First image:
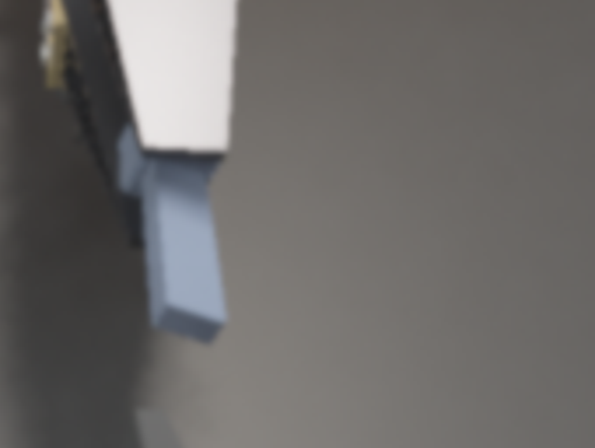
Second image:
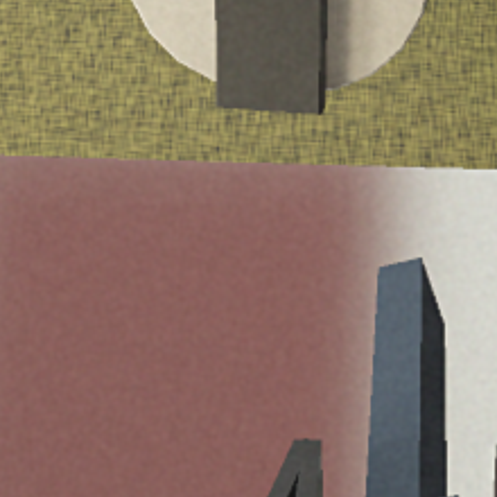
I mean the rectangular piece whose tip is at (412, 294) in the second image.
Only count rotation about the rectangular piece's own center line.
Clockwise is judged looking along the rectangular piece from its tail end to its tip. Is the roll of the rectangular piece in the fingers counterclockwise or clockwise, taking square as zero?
Counterclockwise
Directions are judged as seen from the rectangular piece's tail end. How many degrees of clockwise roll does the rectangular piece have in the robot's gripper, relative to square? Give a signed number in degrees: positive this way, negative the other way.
-17
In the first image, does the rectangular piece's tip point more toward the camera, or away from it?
Toward
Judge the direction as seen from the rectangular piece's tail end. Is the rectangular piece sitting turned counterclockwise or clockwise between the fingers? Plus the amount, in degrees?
Counterclockwise, 17°
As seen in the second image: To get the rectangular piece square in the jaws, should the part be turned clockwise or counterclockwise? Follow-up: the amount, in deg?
Clockwise, 17°
